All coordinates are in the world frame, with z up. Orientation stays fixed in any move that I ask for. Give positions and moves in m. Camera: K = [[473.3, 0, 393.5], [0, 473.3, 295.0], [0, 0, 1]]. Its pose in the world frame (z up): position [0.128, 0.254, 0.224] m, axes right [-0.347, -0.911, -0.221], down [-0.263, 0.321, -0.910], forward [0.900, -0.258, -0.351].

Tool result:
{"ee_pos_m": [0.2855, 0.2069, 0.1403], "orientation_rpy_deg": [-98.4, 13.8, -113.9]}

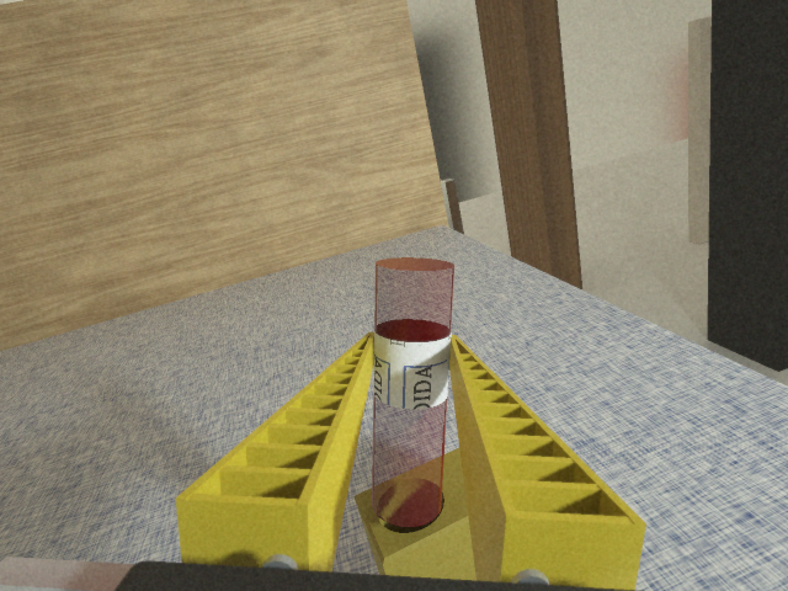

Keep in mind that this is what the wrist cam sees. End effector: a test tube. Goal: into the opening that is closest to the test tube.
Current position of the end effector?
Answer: [0.2855, 0.2069, 0.1403]
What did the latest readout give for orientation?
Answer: [-98.4, 13.8, -113.9]
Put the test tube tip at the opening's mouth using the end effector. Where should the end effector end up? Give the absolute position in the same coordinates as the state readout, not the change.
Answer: [0.2948, 0.2035, 0.1306]
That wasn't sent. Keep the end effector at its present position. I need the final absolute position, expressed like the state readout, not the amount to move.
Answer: [0.2855, 0.2069, 0.1403]
